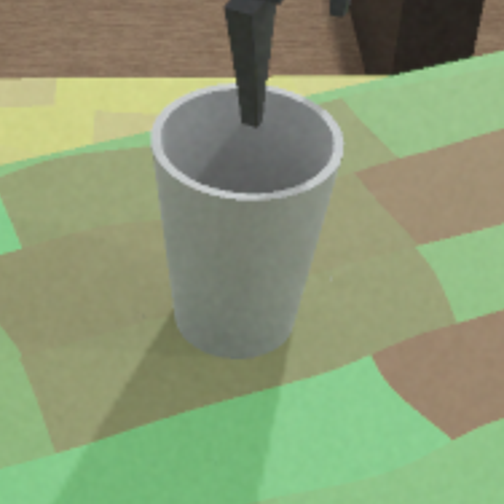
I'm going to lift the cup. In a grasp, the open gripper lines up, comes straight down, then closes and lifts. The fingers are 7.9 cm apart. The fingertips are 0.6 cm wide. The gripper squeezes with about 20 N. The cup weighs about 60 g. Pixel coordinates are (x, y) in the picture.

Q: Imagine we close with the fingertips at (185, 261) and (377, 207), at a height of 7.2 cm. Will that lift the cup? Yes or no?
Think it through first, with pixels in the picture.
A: Way in: clear.
The fingers overlap it by 2.0 cm from their tips.
They meet a corner or a slope.
That's too steep for friction to hold.
Answer: No
